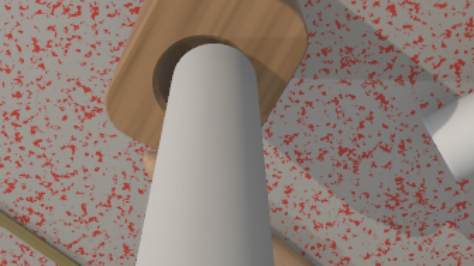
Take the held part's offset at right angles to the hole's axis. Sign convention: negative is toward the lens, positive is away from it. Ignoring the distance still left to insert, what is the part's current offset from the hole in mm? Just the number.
-1.6
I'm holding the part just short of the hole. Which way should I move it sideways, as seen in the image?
Left.
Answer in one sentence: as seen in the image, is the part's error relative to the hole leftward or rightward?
Its error is rightward.
